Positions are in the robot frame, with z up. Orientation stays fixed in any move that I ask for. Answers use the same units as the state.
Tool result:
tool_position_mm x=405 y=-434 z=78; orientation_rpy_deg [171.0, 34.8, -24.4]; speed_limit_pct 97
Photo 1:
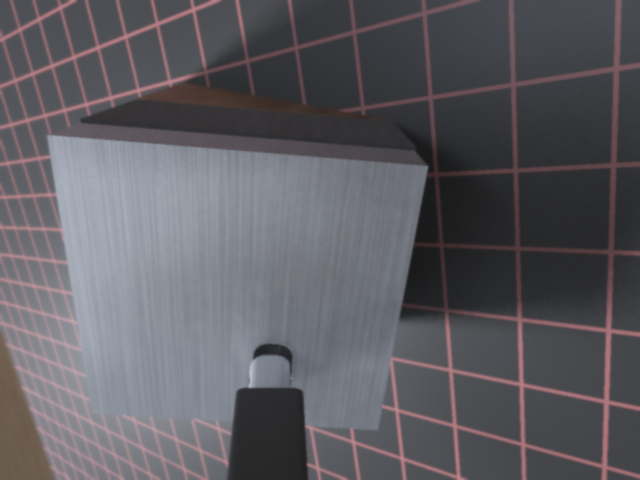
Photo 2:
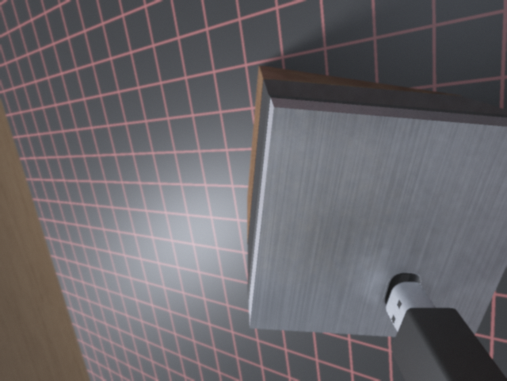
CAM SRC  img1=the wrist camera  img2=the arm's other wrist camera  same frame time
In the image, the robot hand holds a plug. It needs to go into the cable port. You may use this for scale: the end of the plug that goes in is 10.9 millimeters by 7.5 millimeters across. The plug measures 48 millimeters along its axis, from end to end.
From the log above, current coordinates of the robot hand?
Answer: x=405 y=-434 z=78
